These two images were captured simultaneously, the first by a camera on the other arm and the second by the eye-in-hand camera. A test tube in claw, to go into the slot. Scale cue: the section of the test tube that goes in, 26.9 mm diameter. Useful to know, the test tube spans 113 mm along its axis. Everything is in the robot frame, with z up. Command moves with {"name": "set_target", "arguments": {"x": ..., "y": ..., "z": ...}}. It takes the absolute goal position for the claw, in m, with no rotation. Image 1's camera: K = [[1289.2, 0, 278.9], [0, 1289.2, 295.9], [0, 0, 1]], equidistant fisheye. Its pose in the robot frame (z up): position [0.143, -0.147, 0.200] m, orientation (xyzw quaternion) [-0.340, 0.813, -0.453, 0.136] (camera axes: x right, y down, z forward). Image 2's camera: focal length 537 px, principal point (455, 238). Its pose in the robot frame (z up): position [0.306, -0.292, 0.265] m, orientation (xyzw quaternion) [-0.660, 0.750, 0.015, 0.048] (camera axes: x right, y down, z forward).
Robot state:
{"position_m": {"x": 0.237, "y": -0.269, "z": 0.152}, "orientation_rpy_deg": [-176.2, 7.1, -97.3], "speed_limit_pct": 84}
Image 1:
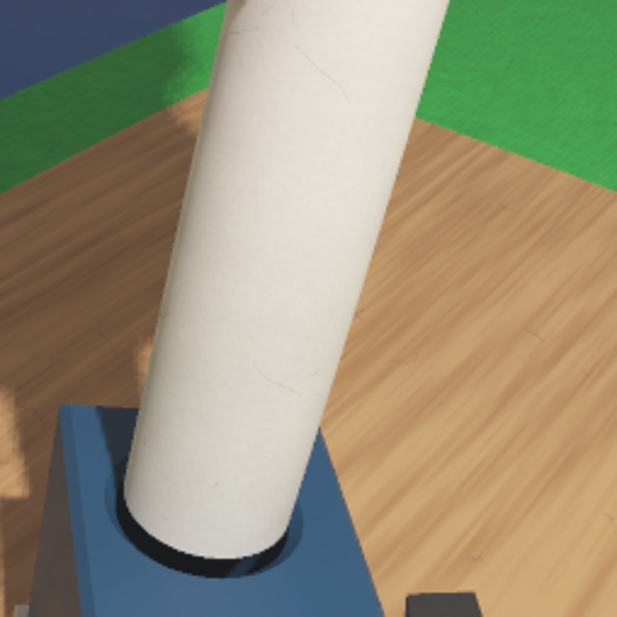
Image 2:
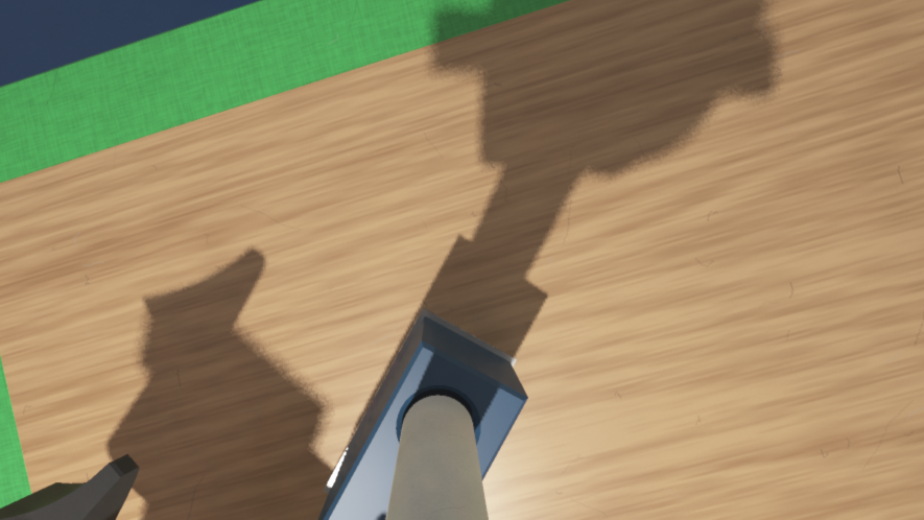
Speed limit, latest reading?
84%
